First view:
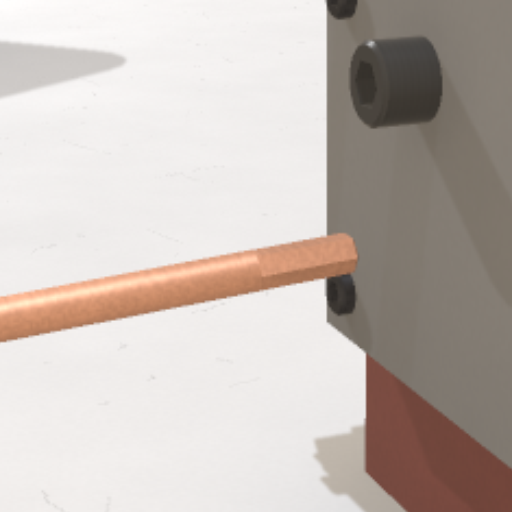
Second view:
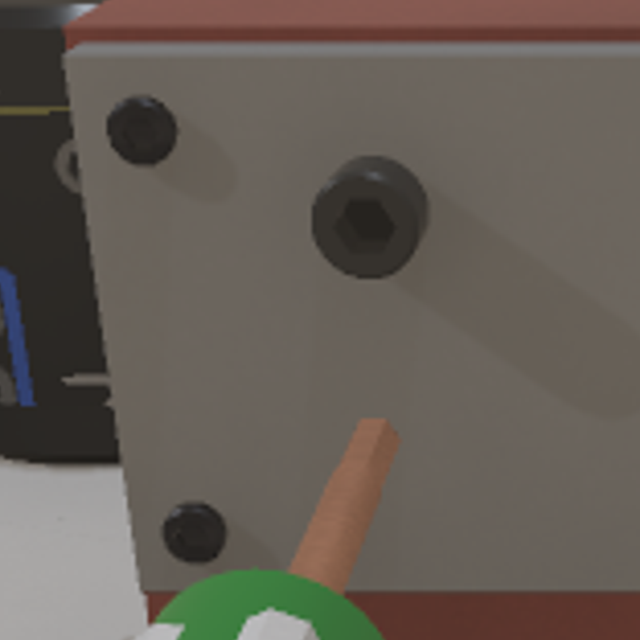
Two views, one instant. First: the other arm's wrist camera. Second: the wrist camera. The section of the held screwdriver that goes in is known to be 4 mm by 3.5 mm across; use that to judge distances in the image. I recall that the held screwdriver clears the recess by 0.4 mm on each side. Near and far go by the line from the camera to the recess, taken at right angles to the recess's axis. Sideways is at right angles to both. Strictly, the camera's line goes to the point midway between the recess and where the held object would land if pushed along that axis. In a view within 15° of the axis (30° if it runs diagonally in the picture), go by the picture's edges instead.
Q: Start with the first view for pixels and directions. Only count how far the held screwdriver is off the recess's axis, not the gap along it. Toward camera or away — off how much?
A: 5 mm away from the camera.
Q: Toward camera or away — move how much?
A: 5 mm toward the camera.
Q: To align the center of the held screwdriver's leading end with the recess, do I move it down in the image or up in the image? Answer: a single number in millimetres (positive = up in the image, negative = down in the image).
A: 16
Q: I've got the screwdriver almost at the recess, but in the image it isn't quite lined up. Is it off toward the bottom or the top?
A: bottom
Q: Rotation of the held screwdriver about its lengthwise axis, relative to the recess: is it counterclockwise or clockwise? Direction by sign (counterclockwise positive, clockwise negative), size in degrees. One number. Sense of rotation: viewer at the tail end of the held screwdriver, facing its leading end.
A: 0
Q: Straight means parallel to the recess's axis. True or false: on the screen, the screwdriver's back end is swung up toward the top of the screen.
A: False
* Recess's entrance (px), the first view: [365, 84]
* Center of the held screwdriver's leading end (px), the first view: [351, 252]
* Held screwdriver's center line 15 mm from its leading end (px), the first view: [204, 280]
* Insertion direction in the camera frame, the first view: [0.94, -0.11, 0.32]
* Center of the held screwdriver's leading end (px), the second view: [376, 438]
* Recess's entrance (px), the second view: [364, 226]
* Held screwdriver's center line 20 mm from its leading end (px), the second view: [332, 542]
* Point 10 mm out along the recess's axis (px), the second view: [341, 259]
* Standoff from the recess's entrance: 1 mm
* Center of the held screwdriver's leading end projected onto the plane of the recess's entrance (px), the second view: [378, 433]
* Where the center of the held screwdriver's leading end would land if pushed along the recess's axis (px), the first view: [363, 250]
